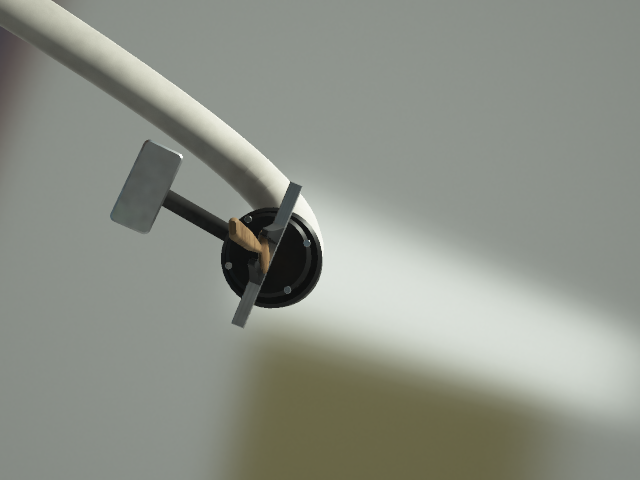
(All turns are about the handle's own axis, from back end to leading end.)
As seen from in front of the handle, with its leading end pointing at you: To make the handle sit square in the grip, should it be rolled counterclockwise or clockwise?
Clockwise

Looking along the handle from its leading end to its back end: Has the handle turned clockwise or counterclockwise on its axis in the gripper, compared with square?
Counterclockwise

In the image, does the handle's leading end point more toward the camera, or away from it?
Toward

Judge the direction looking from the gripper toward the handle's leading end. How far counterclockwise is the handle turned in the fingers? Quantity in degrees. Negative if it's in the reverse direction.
-26

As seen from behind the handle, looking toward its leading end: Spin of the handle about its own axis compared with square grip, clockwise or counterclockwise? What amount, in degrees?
26° clockwise
